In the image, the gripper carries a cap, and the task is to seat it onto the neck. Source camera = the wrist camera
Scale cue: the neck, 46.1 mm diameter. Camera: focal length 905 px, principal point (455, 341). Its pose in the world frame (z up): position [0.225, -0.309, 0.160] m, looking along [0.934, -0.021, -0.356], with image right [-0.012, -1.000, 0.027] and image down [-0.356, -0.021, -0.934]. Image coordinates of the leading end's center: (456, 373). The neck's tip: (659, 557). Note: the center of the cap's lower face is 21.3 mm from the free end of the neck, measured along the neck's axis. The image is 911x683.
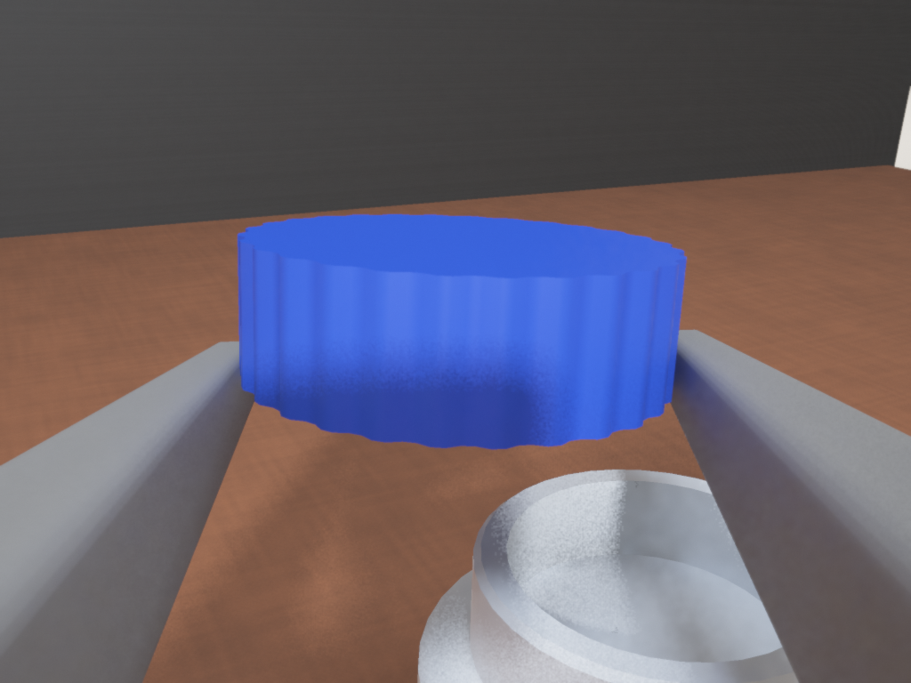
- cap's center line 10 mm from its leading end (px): (459, 292)
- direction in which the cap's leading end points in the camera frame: [-0.04, 0.97, 0.24]
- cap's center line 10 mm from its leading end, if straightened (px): (458, 294)
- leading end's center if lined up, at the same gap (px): (679, 399)
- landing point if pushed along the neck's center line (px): (451, 525)

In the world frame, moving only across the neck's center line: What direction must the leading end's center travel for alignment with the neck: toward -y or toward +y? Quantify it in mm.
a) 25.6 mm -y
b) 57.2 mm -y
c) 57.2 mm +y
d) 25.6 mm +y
a

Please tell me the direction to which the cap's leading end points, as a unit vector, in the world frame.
[-0.12, 0.02, -0.99]

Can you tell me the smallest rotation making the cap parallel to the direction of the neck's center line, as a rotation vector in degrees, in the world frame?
[-1, -7, 0]

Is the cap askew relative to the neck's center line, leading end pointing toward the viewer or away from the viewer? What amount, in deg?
7 degrees toward

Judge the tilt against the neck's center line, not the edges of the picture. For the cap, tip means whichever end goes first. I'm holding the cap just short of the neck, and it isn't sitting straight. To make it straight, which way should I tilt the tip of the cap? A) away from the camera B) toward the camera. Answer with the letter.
A

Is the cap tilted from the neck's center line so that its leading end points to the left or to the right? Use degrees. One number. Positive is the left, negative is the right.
0

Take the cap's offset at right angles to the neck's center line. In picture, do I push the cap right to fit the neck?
Yes

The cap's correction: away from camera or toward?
Toward the camera.
